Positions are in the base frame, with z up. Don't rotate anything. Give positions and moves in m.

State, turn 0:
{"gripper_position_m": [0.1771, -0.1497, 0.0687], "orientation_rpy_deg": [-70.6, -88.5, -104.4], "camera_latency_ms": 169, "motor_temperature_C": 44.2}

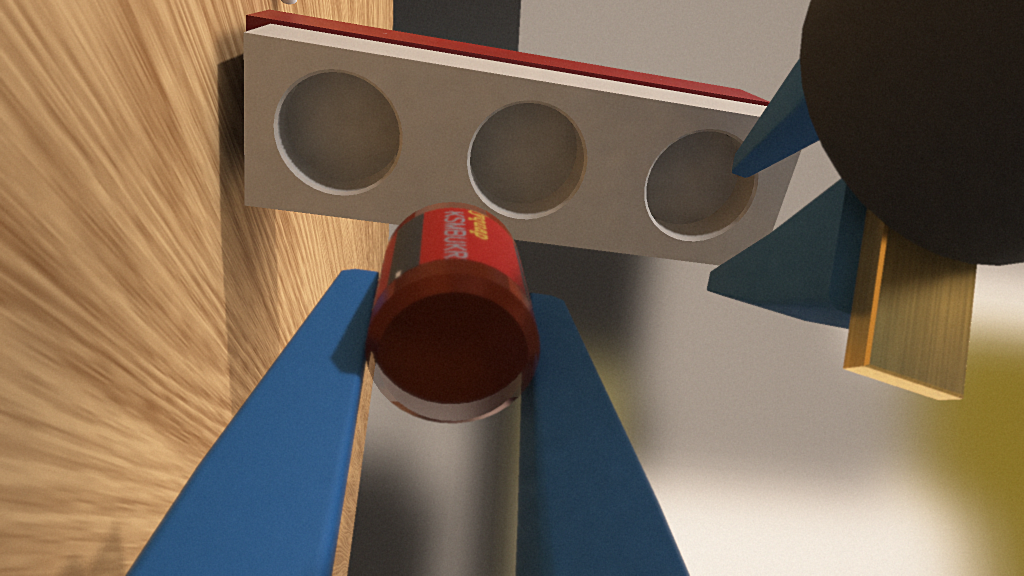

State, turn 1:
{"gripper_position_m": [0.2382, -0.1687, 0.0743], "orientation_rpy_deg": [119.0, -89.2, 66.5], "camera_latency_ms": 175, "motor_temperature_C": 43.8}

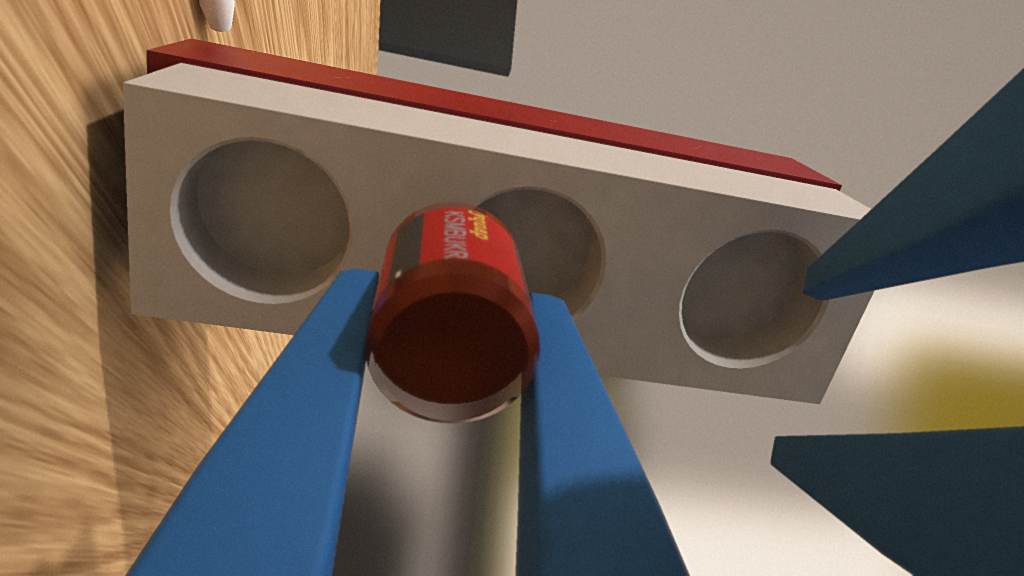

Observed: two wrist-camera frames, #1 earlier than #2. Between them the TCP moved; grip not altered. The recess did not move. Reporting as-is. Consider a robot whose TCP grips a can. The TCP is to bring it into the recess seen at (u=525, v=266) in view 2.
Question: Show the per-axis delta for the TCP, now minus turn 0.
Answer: [0.0611, -0.0190, 0.0056]
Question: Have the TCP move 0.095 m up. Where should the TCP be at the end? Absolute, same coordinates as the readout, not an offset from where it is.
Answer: [0.2382, -0.1687, 0.1693]
